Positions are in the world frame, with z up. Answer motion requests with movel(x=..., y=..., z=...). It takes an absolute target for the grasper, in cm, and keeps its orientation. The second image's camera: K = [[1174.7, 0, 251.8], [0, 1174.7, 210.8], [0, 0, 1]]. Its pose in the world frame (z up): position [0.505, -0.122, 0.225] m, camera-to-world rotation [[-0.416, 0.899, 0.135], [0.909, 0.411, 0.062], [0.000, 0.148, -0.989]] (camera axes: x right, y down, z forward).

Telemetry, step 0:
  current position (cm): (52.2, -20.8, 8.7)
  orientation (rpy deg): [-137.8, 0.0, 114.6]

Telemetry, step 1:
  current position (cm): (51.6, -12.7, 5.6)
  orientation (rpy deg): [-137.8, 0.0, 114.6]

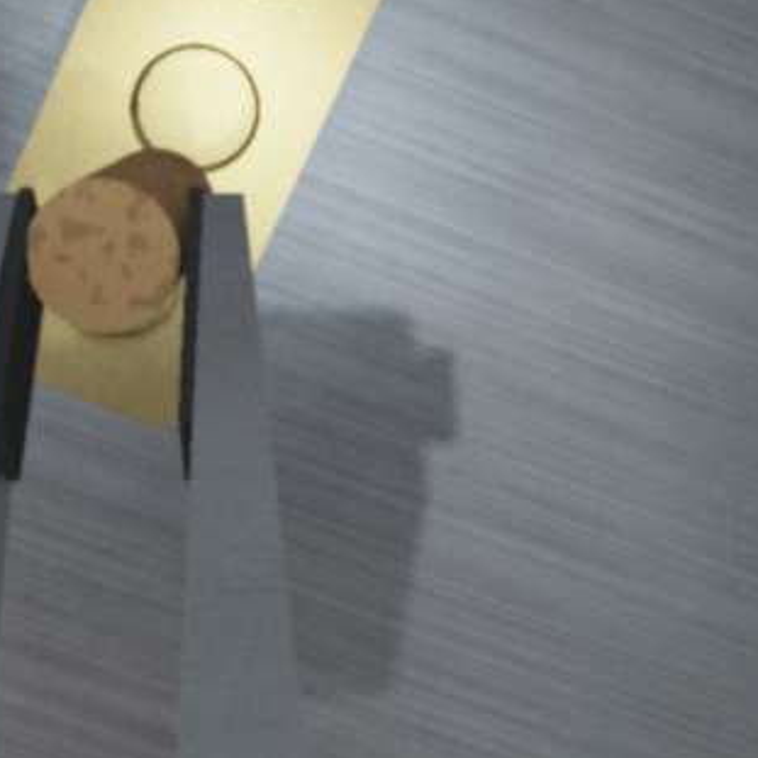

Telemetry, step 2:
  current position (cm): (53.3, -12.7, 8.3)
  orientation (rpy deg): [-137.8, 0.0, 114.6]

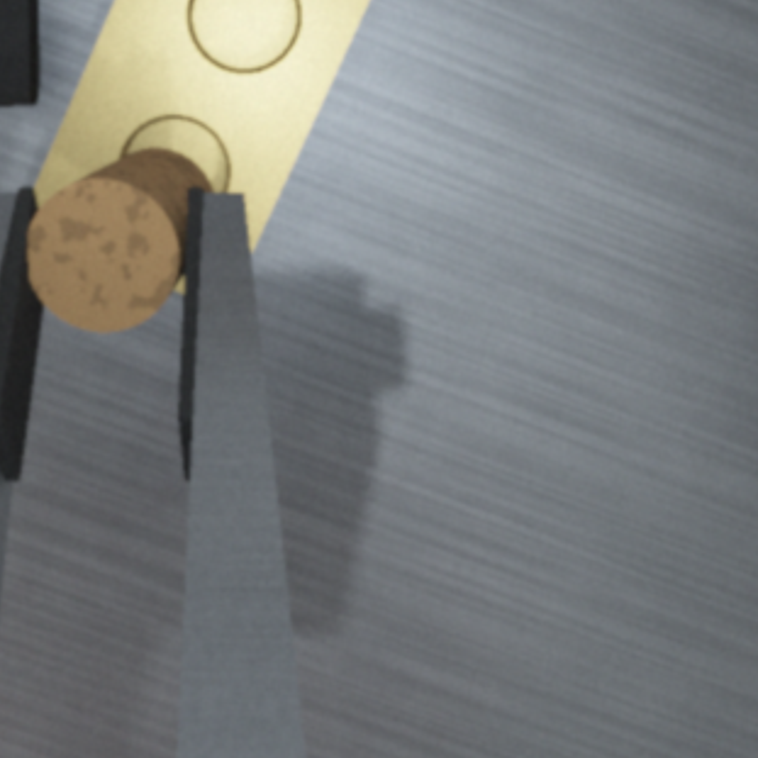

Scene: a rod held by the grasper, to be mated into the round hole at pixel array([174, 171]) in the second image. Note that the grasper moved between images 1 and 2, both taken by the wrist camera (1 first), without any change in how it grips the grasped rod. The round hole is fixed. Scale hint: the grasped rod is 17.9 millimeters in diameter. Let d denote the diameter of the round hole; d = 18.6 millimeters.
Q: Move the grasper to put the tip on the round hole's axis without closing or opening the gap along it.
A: movel(x=53.2, y=-12.7, z=8.3)

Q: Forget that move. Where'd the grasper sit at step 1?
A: (51.6, -12.7, 5.6)
